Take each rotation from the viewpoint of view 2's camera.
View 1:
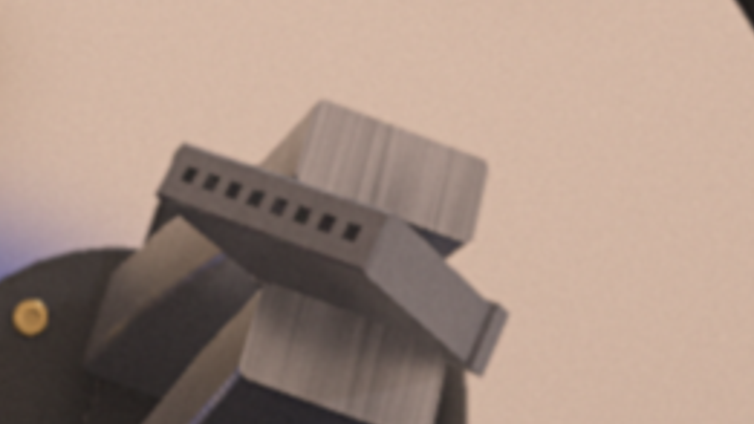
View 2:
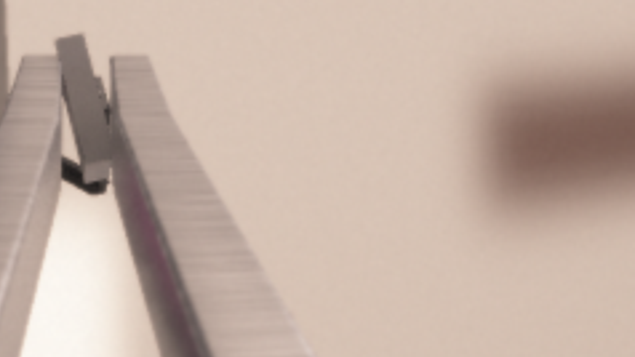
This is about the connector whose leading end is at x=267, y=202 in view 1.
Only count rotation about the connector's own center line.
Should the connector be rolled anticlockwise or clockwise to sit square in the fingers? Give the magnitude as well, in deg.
clockwise, 13 deg
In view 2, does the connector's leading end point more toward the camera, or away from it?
away
